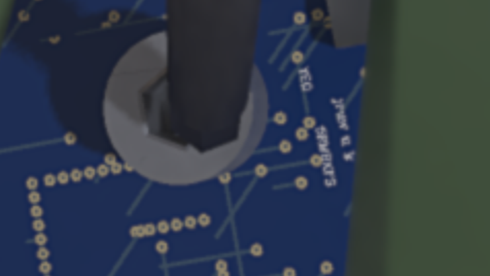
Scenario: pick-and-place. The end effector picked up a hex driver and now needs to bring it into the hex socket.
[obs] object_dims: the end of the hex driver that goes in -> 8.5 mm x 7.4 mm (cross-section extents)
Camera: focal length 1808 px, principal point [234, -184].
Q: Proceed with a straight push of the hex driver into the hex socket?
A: No. Swing the hex driver's rear end 11 degrees left and 16 degrees toward the bottom of the picture, pivoting on its leading end. Roll it 17 degrees counterclockwise, as seen from its rear end. Shift the hex driver 5.1 mm left and 1.0 mm toward the top of the picture. Then slide it straight in.
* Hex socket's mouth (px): [177, 107]
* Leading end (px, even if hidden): [207, 116]
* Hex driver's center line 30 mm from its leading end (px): [211, 33]
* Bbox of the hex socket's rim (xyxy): [141, 68, 214, 145]
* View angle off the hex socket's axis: 12 degrees
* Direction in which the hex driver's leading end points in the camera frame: [-0.03, 0.41, 0.91]
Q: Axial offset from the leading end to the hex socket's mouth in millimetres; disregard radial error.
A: Unclear from nearly end-on: about 0 to 14 mm. A side view would settle it.
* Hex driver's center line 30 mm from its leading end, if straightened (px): [146, 120]
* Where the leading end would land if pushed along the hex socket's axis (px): [221, 116]
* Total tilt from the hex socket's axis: 19 degrees
